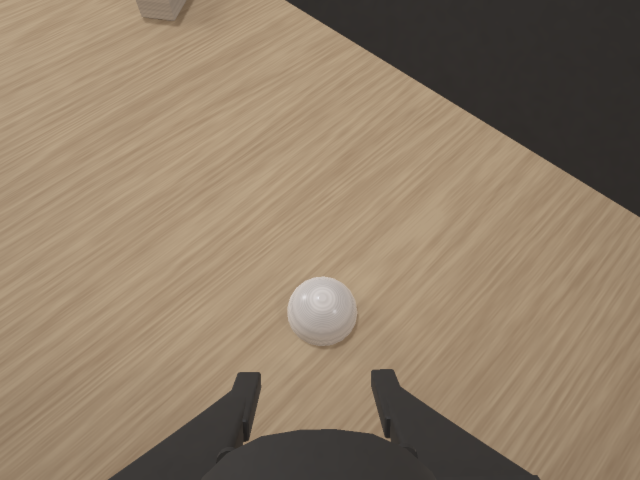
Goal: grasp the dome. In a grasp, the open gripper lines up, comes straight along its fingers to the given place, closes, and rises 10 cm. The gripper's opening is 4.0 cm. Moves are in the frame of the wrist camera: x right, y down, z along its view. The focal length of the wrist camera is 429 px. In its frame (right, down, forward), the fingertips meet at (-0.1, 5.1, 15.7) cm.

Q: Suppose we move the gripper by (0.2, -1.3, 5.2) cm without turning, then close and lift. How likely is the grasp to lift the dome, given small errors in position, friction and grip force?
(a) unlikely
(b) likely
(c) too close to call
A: c

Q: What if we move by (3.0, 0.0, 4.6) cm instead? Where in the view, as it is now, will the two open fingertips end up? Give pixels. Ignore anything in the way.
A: (337, 348) and (422, 346)

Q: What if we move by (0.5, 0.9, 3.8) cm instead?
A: (284, 372) and (372, 370)

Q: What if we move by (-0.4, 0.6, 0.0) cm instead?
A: (251, 397) and (360, 395)

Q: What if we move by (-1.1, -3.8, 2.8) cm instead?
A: (245, 269) and (338, 268)

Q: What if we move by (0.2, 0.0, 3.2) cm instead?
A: (276, 356) and (367, 354)
